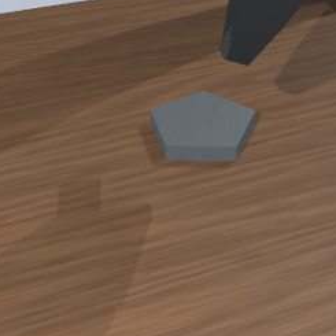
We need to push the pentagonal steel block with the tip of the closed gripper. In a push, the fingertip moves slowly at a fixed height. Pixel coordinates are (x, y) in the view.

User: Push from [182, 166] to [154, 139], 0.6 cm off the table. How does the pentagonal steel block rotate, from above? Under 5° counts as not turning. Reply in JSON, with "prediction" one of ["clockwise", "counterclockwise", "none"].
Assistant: {"prediction": "clockwise"}
